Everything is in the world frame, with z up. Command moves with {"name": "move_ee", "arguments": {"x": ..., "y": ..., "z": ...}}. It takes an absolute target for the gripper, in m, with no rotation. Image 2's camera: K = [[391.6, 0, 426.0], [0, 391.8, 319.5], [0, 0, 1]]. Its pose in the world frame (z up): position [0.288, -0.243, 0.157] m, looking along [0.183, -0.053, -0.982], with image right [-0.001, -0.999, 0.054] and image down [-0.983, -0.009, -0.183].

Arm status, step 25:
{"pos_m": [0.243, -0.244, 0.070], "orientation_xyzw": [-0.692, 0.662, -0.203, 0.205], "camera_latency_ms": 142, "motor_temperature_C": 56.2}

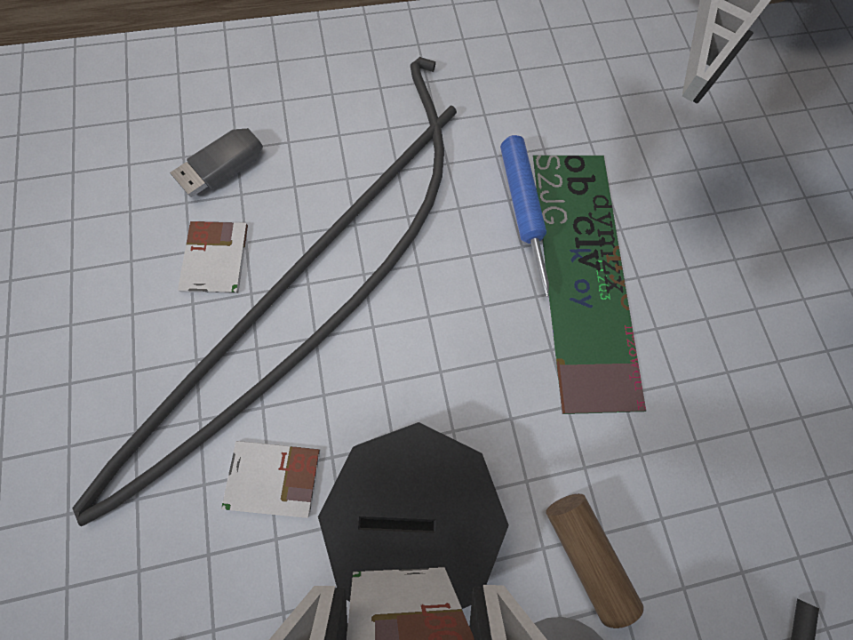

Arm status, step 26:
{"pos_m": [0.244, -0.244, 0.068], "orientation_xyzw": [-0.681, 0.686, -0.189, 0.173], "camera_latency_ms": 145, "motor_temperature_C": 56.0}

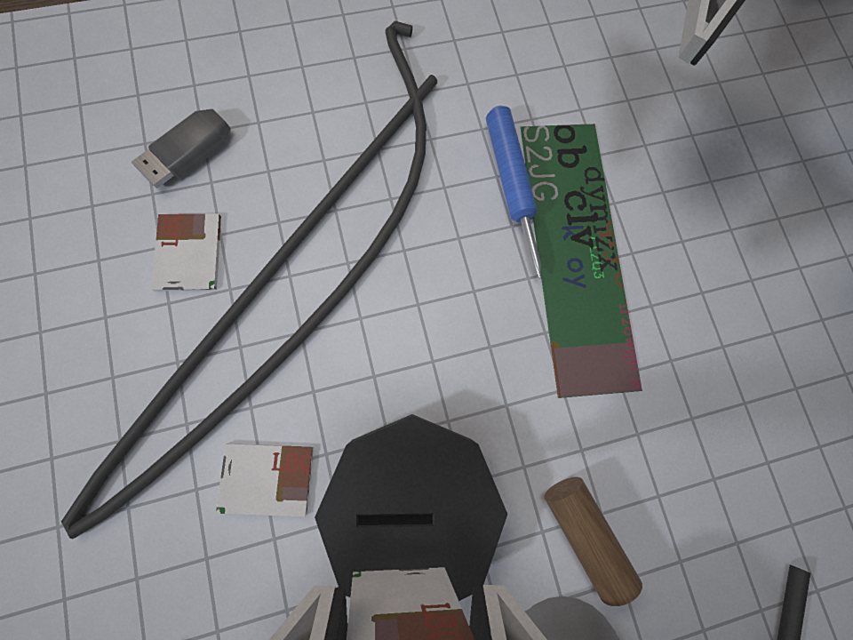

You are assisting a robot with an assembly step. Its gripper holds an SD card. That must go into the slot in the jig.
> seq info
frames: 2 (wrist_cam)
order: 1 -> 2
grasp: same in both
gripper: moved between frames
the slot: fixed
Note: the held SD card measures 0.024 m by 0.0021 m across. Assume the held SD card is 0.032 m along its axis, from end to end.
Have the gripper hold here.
{"name": "move_ee", "arguments": {"x": 0.244, "y": -0.244, "z": 0.068}}
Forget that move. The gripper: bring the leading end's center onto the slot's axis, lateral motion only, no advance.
{"name": "move_ee", "arguments": {"x": 0.249, "y": -0.242, "z": 0.068}}
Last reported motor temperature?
56.0 C
